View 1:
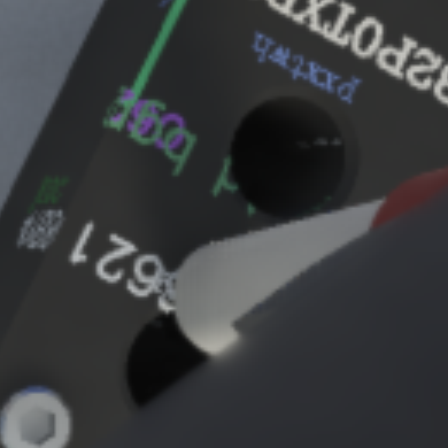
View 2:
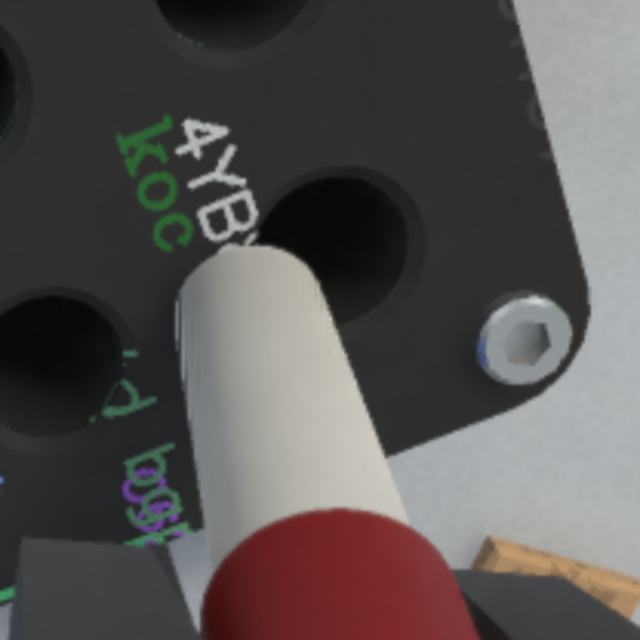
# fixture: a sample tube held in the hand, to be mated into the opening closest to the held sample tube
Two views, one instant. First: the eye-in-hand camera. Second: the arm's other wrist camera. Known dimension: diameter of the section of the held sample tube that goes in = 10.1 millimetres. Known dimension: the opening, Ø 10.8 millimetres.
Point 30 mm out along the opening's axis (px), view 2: [484, 419]
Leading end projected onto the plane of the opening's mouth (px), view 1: [217, 298]
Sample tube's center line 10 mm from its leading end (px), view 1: [270, 291]
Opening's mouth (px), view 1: [188, 370]
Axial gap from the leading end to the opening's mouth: 1.8 mm
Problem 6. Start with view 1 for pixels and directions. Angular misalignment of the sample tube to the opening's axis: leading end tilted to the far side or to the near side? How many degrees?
Near side, 1°
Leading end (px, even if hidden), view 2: [247, 310]
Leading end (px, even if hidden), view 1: [224, 299]
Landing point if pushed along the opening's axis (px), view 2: [241, 302]
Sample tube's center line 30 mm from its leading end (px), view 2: [302, 521]
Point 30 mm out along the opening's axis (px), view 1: [320, 411]
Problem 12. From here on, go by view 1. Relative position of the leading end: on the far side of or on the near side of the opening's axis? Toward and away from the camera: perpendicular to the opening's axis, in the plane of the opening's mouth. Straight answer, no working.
Far side
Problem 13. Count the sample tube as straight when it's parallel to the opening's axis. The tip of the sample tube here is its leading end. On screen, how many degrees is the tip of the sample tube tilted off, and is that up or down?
7°, down
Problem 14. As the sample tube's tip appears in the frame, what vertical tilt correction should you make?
Tip tilted up
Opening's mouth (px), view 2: [333, 257]
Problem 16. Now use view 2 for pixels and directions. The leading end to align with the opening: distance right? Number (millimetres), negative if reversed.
6.0
